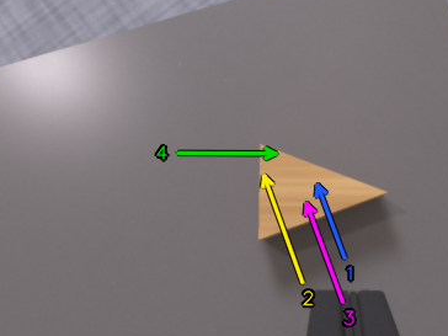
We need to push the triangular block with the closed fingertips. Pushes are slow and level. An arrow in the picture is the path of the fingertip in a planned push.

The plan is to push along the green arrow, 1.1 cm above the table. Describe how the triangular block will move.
It slides, and turns clockwise by about 10° (seen from above).

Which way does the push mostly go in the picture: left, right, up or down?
right

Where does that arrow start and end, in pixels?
From (178, 153) to (275, 153)
